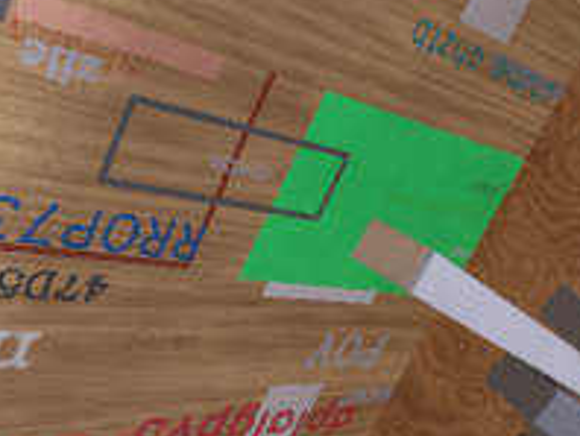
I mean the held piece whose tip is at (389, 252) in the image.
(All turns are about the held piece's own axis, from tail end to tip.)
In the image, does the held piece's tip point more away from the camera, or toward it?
Toward

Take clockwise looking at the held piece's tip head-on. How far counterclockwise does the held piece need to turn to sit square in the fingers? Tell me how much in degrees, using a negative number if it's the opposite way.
-9

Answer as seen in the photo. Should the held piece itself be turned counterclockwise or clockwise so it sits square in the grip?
Clockwise
